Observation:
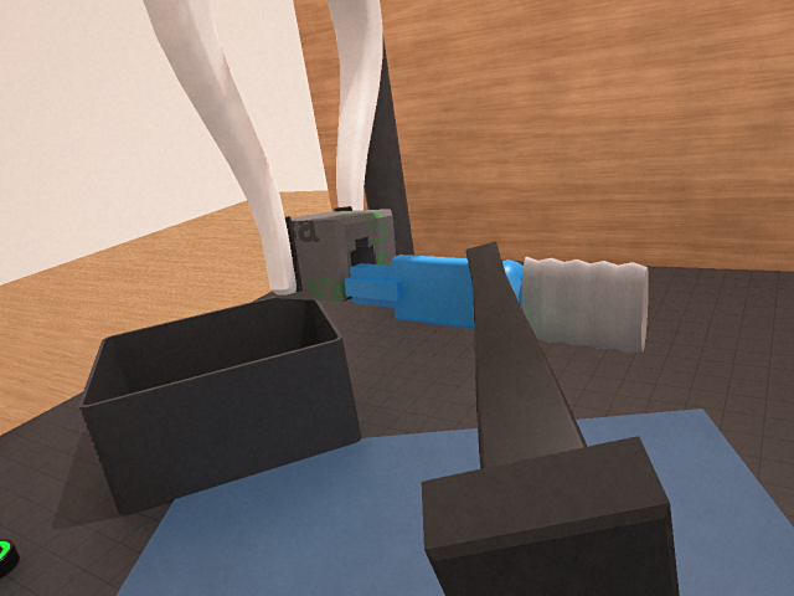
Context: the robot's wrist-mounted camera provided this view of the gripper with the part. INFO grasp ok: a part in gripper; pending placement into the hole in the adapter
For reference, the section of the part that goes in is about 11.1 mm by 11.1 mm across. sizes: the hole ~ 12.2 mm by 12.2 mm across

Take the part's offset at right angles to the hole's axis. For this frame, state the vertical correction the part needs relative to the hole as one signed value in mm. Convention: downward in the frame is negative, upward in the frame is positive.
+7.4 mm
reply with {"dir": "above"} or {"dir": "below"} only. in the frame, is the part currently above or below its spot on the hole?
{"dir": "below"}
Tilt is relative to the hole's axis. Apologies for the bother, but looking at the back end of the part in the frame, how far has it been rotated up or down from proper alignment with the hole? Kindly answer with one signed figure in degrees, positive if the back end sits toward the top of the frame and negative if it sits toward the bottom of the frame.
-3°
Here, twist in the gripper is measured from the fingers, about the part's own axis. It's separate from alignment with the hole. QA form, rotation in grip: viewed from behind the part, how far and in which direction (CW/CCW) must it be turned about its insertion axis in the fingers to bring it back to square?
22° CCW
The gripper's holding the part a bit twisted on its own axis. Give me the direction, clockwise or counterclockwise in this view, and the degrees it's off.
Clockwise, 22°
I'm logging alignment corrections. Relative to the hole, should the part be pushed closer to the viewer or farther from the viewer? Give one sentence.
It should be pushed farther from the viewer.
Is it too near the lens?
Yes
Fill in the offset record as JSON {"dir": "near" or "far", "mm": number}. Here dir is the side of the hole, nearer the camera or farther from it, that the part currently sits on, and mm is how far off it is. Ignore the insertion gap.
{"dir": "near", "mm": 4.3}
